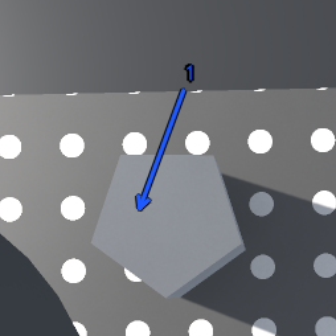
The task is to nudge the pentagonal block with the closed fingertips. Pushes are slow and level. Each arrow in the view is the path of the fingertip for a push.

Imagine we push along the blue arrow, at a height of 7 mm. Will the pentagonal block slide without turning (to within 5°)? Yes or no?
No
